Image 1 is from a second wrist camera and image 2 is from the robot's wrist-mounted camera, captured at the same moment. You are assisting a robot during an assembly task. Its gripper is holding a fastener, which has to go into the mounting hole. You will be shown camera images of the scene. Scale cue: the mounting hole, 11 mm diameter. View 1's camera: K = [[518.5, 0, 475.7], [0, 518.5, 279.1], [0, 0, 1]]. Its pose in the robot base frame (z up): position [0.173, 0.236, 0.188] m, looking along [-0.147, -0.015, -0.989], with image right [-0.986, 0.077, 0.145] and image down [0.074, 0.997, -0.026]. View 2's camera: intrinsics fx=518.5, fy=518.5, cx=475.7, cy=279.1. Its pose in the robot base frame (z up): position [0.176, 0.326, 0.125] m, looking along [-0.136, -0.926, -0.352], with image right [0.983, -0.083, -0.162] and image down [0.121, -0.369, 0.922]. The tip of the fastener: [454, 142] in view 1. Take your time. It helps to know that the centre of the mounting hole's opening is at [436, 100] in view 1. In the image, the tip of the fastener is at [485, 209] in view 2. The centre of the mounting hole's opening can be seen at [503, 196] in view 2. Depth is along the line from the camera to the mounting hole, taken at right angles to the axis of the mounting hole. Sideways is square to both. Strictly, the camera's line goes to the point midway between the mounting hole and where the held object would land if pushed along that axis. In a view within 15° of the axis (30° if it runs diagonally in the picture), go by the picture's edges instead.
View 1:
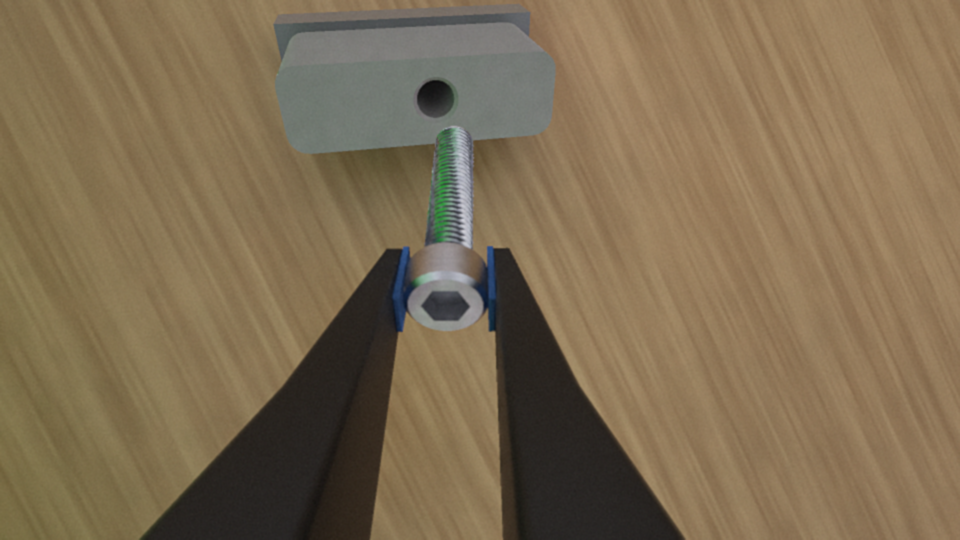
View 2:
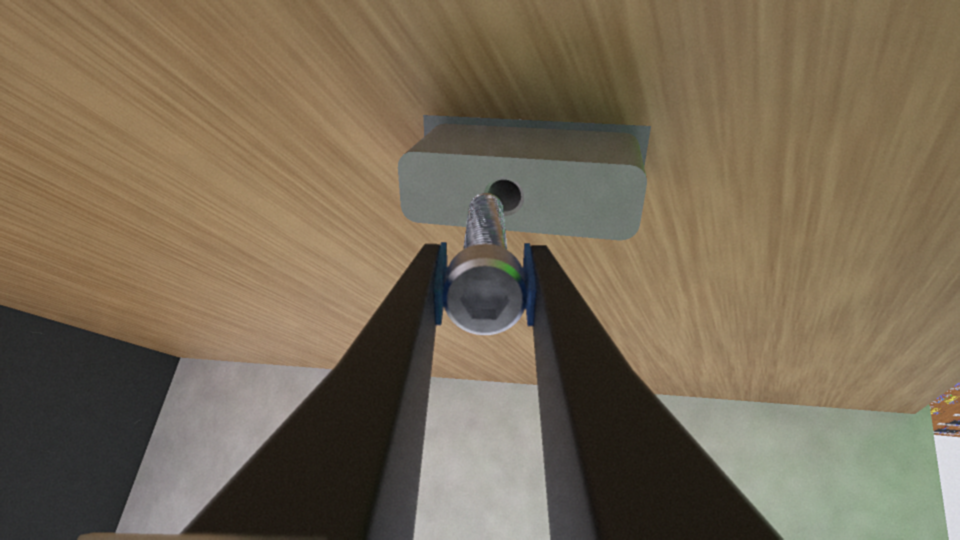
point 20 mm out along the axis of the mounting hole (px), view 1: [446, 126]
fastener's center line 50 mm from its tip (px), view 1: [447, 273]
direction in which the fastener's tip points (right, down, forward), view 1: [0.00, -0.69, 0.72]
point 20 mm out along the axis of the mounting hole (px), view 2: [492, 221]
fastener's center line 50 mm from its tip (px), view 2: [484, 280]
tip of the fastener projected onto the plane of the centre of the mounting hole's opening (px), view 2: [498, 184]
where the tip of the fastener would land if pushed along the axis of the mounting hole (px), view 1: [442, 113]
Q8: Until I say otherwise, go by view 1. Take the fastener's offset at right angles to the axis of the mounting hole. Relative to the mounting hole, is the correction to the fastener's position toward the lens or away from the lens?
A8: Toward the lens
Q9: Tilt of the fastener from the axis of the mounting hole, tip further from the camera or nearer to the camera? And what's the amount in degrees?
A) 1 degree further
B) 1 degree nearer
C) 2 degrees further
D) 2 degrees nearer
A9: D
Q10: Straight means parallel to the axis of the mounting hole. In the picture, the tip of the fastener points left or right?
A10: right
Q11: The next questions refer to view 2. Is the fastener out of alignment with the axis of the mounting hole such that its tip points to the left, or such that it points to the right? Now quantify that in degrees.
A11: left, 7 degrees
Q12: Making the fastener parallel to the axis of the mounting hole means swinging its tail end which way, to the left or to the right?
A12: left
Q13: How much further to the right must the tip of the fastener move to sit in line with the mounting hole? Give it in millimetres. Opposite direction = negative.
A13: 3.2
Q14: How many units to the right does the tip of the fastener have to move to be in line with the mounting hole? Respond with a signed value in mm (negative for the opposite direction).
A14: 3.2
